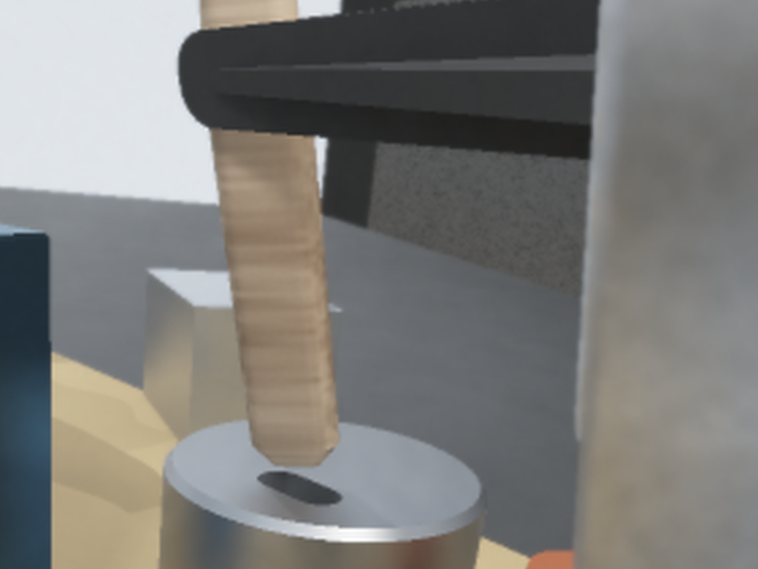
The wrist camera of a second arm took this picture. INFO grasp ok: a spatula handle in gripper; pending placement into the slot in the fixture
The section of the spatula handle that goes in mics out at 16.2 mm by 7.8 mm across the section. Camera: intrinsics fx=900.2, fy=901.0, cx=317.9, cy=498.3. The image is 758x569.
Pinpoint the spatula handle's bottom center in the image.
[297, 461]

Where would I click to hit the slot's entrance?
[299, 487]

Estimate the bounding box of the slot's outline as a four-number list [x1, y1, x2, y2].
[257, 471, 342, 505]

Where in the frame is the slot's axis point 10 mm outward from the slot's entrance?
[304, 434]

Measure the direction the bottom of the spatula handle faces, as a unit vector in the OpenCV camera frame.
[0.08, 0.87, 0.49]

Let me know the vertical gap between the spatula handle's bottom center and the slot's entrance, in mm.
3.8 mm

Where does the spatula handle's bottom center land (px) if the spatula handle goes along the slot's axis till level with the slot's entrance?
[295, 480]

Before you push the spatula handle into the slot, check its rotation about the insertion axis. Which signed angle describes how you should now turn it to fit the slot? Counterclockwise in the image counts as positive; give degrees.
-29°

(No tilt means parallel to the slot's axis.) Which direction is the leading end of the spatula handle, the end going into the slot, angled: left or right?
right

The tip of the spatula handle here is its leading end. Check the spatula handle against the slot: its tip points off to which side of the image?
Right

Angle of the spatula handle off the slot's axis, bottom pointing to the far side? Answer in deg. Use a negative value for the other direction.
8

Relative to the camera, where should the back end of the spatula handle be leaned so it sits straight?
Away from the camera

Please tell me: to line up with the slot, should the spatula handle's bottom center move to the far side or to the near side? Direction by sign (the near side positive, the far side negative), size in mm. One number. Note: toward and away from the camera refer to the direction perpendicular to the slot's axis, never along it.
3.3

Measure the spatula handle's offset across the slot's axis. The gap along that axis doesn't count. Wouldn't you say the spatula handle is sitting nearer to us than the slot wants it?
No

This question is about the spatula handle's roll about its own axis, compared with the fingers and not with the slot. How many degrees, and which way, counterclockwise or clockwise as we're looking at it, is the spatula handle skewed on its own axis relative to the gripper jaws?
30 degrees counterclockwise

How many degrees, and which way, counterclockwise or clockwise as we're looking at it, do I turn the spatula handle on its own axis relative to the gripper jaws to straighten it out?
30 degrees clockwise

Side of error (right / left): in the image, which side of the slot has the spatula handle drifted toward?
Left

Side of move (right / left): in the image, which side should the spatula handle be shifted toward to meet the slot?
Right

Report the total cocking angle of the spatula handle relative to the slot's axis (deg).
13°
